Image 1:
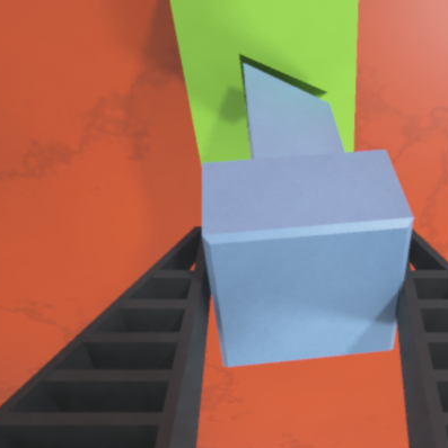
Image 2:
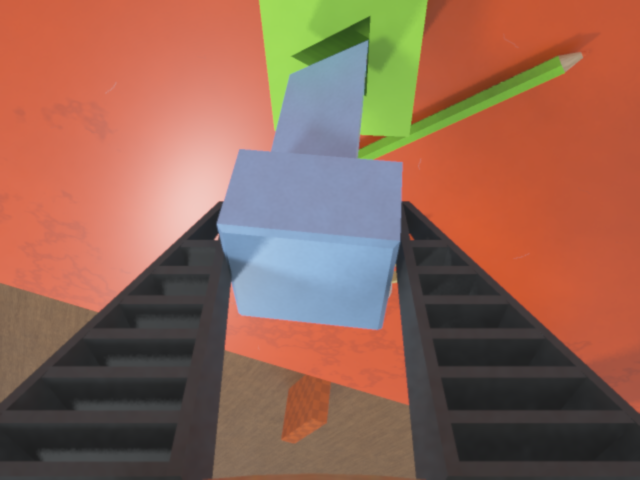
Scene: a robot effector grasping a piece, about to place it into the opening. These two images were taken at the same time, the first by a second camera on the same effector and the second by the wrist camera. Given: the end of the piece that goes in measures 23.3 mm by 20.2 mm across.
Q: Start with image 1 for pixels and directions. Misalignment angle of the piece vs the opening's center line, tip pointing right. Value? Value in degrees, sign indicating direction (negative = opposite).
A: -1
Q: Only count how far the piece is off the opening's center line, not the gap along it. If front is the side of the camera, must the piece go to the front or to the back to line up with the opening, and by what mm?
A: To the back, 1 mm.
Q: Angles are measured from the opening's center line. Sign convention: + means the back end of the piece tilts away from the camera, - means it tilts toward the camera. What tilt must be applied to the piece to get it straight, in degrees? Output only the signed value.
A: +2
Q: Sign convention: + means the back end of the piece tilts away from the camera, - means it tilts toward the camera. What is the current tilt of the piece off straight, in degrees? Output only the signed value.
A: -2
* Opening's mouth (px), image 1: x=272, y=97
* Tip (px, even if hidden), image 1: x=274, y=104
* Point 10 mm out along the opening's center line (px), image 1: x=275, y=118
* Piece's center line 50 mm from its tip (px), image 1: x=298, y=238
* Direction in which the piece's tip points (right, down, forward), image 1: [-0.12, -0.69, 0.72]
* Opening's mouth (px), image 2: x=342, y=57
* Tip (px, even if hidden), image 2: x=340, y=75
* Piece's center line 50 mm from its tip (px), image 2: x=318, y=219
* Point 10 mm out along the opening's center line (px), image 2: x=339, y=79
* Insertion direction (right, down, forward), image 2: [0.11, -0.77, 0.62]
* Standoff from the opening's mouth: 6 mm
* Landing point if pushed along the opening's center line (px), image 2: x=341, y=62
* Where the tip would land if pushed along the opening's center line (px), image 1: x=272, y=92
